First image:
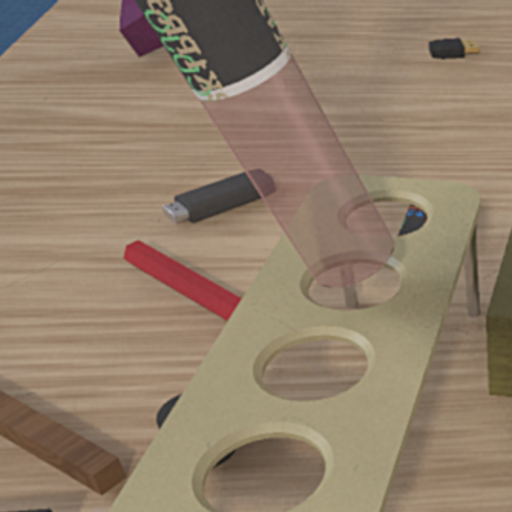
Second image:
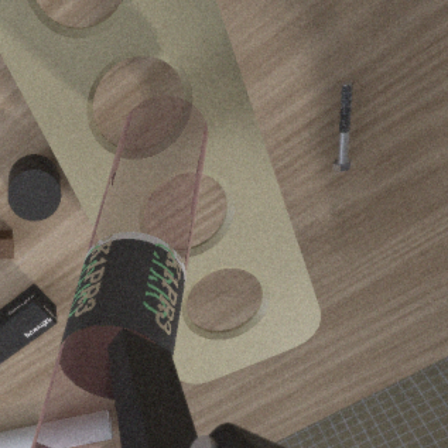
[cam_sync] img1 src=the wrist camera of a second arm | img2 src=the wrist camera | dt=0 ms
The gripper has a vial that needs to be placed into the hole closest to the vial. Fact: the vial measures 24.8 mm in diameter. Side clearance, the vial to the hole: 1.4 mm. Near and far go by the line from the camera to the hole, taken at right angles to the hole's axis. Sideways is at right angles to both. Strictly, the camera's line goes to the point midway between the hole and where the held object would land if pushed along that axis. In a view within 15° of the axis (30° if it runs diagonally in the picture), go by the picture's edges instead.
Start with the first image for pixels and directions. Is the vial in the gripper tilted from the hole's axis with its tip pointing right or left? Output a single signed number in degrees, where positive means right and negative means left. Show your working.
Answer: Tip at (355, 261)
50 mm back along its center line: (264, 107)
If it were straight, that would be at (330, 93)
The difference has a component of 68.7 px left
At about 4.16 px/mm, that's 68.7 / 4.16 = 16.5 mm
Its back end leans asin(16.5 / 50) = 19° that way, so its tip points right
Final answer: 19

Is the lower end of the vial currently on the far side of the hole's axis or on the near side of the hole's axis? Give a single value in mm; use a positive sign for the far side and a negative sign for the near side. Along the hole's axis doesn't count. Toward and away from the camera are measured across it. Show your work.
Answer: The first image: tip at (355, 261), hole at (354, 279)
The second image: tip at (165, 134), hole at (139, 107)
Let g be the gap along the axis, d the offset away from the first image's camera, and s the offset to the right in the first image
s ≈ 1.2 mm
In the first image it looks 5.0 mm out along the axis: 0.83 g + 0.55 d = 5.0
In the second image it looks 9.9 mm out along the axis: 0.32 g - 0.87 d - 0.37 s = 9.9
Solving: g = 11.2 mm, d = -7.8 mm
Final answer: -7.8
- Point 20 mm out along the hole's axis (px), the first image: (345, 221)
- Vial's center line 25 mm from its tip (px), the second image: (153, 186)
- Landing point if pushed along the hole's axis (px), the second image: (159, 121)
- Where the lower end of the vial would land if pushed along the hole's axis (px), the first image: (360, 293)

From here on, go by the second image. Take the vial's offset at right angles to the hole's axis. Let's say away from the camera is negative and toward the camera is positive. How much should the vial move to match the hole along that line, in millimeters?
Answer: +6.7 mm

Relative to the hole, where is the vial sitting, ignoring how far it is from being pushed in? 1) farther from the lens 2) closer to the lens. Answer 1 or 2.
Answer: 1
